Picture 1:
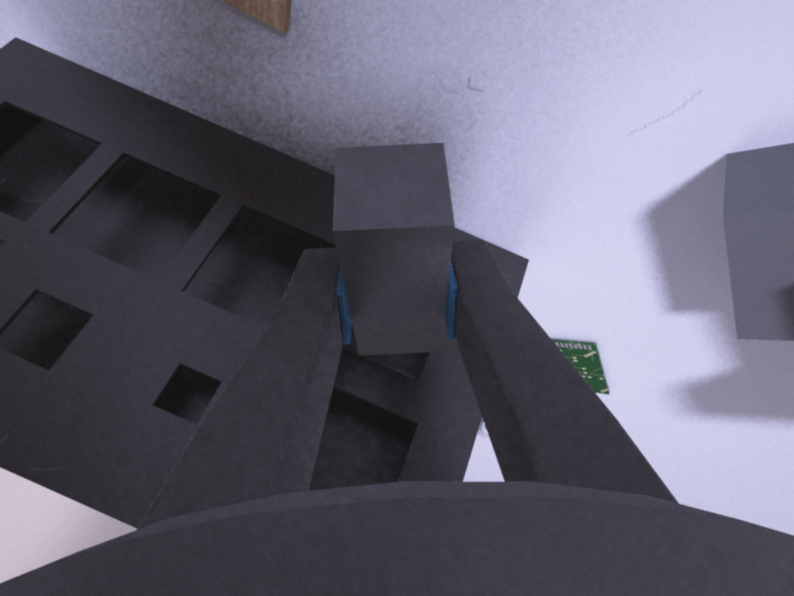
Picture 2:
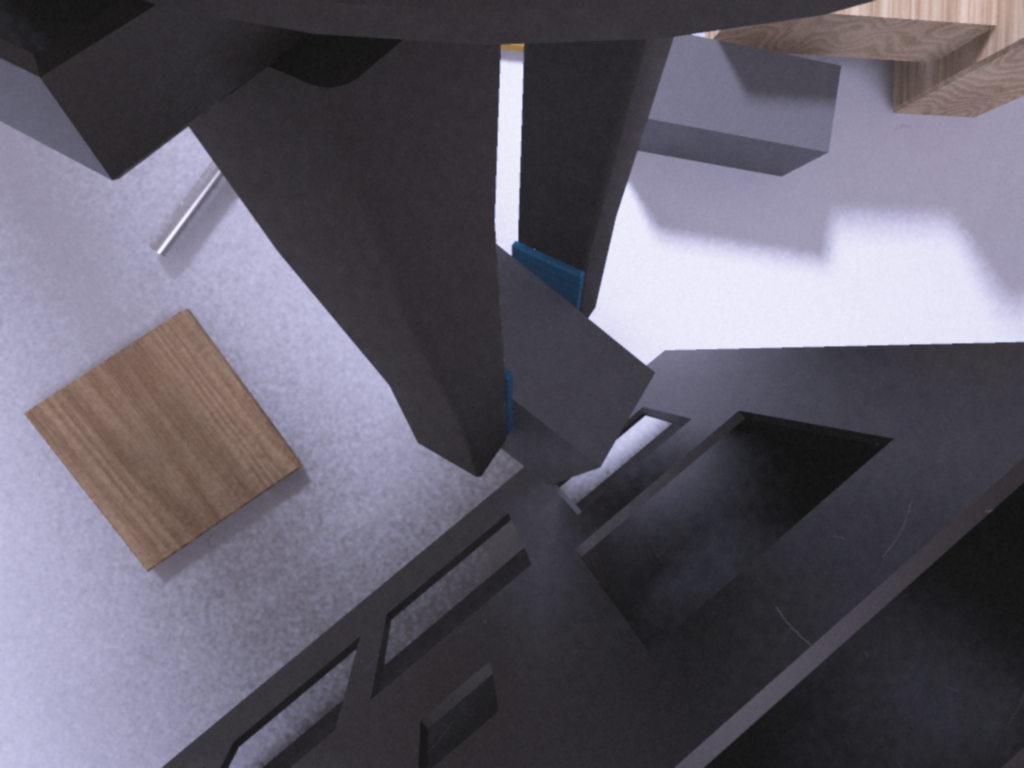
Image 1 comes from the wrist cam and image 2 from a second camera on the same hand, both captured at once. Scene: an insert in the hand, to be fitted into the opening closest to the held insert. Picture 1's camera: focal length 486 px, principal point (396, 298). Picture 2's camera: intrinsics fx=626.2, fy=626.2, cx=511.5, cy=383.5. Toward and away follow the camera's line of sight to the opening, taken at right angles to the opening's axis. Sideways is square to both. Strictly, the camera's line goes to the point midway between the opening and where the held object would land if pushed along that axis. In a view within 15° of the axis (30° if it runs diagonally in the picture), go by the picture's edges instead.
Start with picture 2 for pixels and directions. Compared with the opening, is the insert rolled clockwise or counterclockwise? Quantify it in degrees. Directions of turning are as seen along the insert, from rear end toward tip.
Counterclockwise, 23°
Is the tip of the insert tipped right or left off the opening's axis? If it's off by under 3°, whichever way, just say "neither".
Right
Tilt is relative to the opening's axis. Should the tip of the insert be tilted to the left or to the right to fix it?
The tip should be tilted to the left.
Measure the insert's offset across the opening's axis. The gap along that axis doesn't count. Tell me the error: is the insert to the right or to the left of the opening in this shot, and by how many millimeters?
To the right, 1 millimeter
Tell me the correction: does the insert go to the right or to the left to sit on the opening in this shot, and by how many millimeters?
To the left, 1 millimeter
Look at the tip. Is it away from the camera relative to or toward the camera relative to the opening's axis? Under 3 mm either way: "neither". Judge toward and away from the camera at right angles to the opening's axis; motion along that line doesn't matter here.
neither
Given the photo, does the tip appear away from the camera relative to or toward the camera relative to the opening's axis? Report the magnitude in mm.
0 mm
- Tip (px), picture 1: (398, 318)
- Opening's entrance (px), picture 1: (393, 323)
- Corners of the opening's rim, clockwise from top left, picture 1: (371, 275), (444, 306), (417, 376), (338, 342)
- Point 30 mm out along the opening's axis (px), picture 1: (415, 273)
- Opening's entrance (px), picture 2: (614, 454)
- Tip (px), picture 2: (599, 431)
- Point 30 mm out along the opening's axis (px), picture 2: (516, 332)
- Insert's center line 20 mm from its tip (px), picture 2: (517, 366)
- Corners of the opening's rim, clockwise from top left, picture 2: (554, 482), (641, 409), (685, 421), (580, 509)
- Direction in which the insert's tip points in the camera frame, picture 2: [0.78, 0.61, 0.11]
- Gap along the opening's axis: 5 mm
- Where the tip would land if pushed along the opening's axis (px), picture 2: (617, 453)
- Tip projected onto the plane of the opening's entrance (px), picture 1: (394, 325)
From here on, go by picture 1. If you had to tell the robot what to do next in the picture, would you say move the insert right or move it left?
I'd say move it left.
